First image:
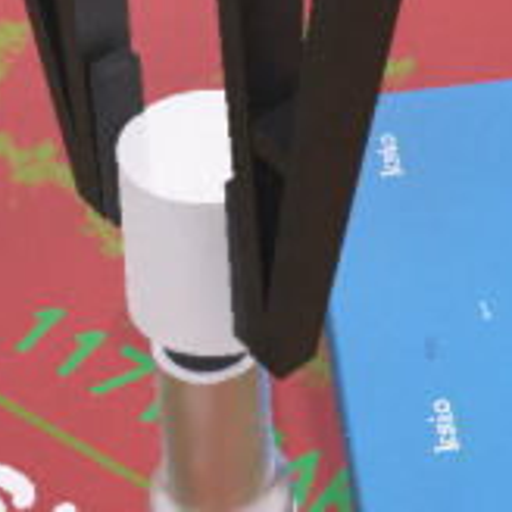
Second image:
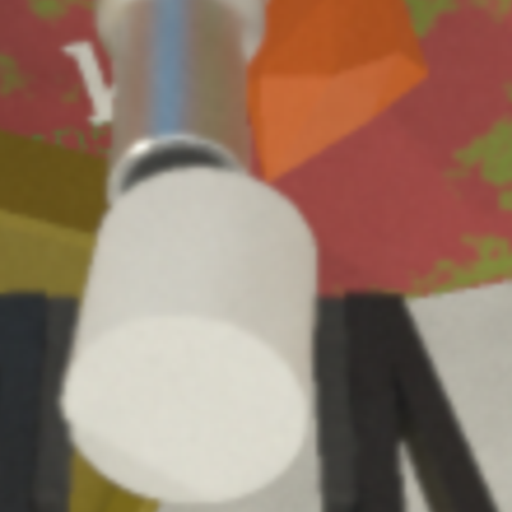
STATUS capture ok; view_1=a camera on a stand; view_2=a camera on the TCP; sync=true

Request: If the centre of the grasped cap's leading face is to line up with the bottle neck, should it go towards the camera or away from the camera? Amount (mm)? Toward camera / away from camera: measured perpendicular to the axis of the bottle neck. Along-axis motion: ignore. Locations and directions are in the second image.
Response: 0.1 mm towards
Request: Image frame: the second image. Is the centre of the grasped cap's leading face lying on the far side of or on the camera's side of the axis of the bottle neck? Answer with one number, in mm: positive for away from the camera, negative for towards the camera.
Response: 0.1
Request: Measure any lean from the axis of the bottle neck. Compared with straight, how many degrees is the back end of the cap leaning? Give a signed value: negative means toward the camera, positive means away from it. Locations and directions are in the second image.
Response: -5.4°
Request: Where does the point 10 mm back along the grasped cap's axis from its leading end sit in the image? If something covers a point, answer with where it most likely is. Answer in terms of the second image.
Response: (194, 342)
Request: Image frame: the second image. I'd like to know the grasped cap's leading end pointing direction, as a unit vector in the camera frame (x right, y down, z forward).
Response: [0.09, -0.51, 0.86]
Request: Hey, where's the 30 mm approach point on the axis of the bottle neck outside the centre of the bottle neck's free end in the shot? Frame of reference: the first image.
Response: (189, 105)
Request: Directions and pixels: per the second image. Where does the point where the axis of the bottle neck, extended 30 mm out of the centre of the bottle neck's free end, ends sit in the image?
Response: (176, 488)
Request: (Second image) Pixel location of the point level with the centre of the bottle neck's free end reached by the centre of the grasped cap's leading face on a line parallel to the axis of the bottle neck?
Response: (206, 194)
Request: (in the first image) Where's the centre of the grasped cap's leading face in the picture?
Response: (217, 296)
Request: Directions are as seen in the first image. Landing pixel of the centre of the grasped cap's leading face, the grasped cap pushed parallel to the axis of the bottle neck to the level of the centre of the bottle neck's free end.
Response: (221, 349)
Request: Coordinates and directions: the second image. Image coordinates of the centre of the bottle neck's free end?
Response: (179, 193)
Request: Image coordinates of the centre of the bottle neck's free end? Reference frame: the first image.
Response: (208, 335)
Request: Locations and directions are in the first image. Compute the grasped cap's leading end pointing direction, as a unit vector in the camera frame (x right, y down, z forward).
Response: [-0.01, 0.88, 0.47]
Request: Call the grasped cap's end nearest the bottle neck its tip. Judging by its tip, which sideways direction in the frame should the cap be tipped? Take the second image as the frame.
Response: Left
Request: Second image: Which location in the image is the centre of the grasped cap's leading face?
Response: (207, 257)
